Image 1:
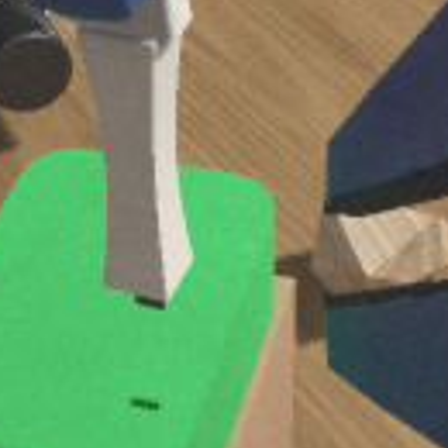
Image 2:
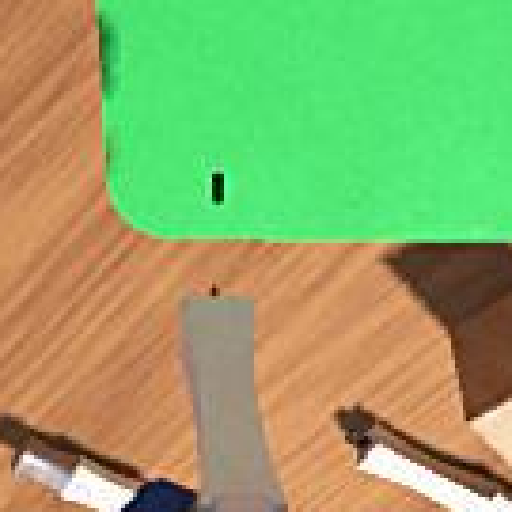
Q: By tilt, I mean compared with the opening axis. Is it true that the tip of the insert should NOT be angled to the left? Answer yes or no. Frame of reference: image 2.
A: yes
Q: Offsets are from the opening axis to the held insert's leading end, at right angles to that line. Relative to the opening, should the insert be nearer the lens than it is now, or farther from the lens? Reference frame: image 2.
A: Nearer
